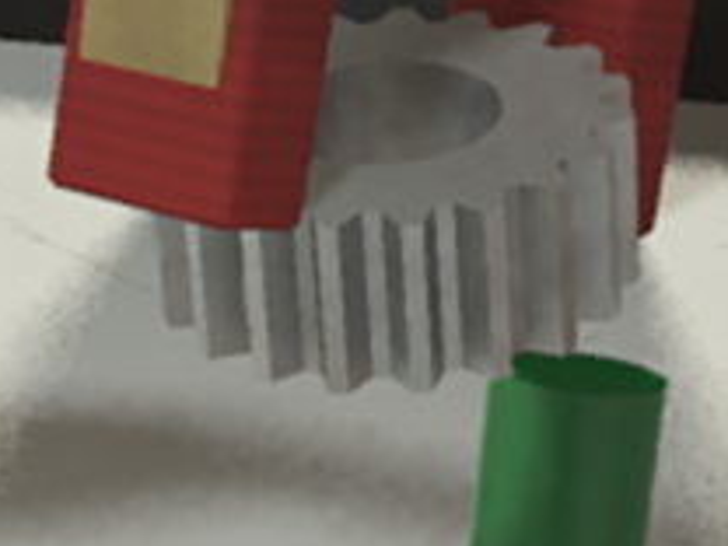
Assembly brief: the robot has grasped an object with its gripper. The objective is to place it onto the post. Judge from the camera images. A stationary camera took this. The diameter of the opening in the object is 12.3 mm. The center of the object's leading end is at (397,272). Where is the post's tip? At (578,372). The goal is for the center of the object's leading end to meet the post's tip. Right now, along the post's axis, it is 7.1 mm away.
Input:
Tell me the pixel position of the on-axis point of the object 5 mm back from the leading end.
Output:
(391,190)

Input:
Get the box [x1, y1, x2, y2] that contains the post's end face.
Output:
[489, 349, 667, 395]

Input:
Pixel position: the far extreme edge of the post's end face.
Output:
(578,352)

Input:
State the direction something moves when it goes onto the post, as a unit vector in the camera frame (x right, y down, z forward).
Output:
[-0.10, 0.98, 0.20]

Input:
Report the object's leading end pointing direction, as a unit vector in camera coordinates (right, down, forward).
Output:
[0.08, 0.88, 0.46]

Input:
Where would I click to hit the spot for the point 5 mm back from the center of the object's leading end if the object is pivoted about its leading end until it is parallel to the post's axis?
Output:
(407,181)

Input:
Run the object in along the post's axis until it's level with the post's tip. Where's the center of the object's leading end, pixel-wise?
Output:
(382,399)

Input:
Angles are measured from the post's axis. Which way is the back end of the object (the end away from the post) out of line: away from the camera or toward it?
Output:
Toward it

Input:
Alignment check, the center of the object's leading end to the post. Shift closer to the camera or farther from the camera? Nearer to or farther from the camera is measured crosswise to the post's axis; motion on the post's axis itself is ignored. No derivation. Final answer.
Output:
Farther

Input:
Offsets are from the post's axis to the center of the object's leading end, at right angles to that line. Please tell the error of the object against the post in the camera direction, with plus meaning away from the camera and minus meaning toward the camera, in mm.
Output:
-12 mm

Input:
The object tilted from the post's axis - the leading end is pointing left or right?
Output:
Right

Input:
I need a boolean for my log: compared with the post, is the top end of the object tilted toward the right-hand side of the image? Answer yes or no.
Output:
no
